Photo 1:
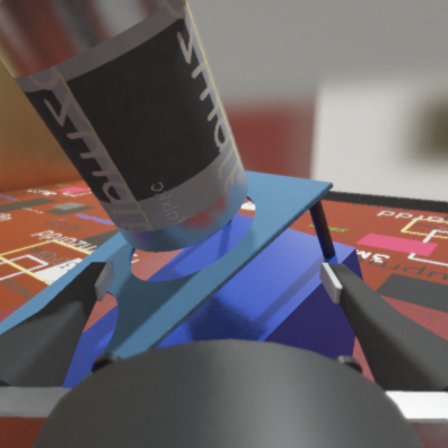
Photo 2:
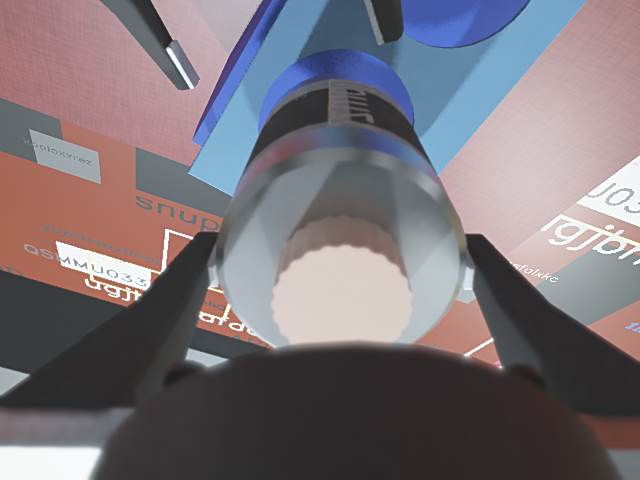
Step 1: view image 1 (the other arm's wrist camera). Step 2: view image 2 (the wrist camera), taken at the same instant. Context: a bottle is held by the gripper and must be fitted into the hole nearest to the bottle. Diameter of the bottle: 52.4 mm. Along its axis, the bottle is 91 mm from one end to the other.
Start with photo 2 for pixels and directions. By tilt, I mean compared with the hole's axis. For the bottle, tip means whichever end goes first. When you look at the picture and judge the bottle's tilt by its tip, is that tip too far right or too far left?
The tip is too far right.

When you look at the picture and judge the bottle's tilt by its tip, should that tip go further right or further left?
The tip should go further left.

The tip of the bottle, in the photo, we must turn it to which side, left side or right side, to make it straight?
left

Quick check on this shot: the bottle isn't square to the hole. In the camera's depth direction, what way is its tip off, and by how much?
Away from the camera, 6.2°

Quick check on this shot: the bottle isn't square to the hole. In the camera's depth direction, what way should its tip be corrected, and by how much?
Toward the camera, 6.2°

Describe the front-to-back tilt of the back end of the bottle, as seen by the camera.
Leaning toward the camera

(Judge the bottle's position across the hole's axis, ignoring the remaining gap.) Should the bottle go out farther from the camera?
No

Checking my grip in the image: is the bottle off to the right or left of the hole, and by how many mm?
Left, 2.2 mm

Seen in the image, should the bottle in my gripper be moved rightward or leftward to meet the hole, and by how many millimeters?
Rightward, 2.2 mm

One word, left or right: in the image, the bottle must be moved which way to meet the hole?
right
